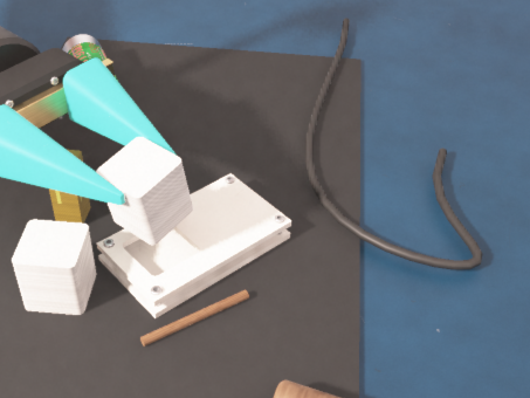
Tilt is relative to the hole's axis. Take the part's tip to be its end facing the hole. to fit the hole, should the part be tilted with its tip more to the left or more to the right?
left

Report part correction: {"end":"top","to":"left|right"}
{"end":"top","to":"right"}

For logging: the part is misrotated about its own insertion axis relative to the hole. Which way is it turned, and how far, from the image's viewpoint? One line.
counterclockwise 9 degrees

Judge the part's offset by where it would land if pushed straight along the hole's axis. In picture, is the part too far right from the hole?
No

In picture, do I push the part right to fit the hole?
Yes

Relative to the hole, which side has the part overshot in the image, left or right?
Left

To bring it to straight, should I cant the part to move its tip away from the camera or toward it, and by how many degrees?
Tip toward the camera, 5°

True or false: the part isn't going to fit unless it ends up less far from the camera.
True

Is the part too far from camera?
Yes

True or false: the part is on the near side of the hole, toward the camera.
False
